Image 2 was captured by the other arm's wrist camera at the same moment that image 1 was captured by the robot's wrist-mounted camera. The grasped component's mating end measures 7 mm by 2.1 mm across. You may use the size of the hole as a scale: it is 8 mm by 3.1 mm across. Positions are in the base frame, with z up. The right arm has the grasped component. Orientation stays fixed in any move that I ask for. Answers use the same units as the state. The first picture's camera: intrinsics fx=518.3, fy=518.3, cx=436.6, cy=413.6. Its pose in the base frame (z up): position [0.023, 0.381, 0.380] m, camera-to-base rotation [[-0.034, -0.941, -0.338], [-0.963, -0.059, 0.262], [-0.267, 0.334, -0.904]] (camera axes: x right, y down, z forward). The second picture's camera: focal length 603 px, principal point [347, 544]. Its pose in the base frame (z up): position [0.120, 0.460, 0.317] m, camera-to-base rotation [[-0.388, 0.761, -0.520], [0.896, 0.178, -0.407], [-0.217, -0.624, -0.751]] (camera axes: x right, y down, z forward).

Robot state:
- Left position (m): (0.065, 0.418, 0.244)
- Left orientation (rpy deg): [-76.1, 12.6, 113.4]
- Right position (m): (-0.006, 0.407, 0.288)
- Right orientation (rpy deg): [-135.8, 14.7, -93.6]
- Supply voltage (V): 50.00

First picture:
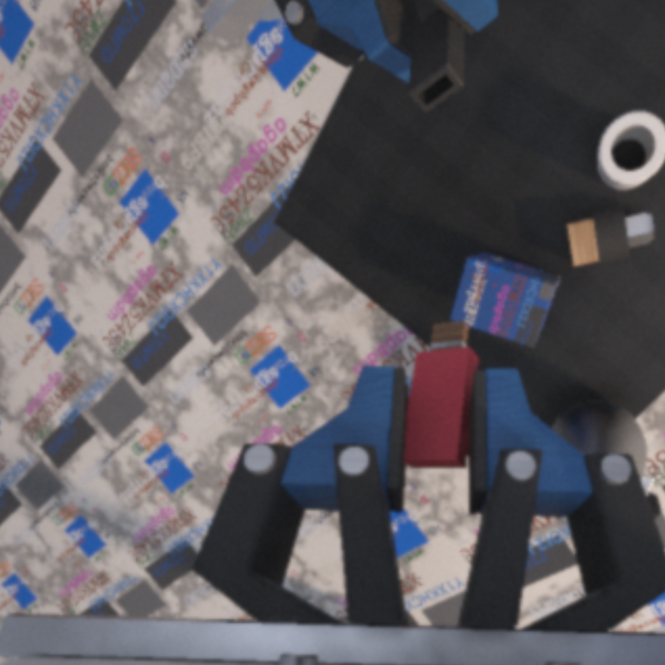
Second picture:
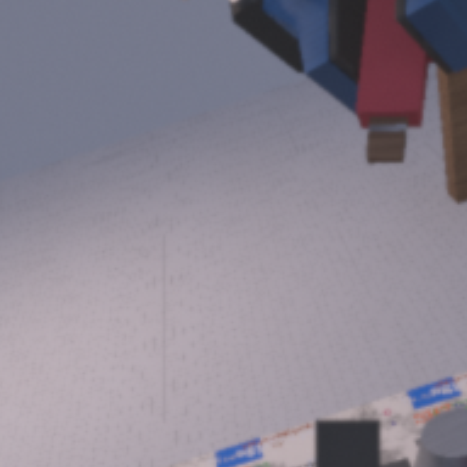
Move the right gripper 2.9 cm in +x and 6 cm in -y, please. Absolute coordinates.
(0.023, 0.347, 0.288)
